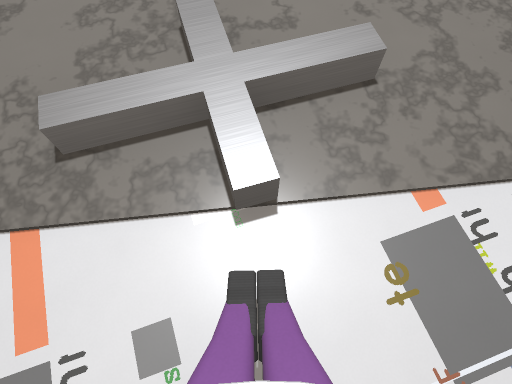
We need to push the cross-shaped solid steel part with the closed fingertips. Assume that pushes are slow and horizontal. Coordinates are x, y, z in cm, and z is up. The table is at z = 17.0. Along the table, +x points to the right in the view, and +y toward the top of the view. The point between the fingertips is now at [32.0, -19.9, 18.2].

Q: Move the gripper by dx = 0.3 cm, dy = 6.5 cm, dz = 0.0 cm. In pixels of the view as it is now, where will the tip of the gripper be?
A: [262, 128]

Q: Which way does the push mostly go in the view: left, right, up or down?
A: up

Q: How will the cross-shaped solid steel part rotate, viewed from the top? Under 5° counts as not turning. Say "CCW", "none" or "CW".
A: CCW

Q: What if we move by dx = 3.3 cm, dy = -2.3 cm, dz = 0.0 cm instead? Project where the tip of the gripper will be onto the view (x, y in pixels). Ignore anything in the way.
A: [359, 357]

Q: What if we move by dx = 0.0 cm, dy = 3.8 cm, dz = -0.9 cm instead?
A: [256, 195]
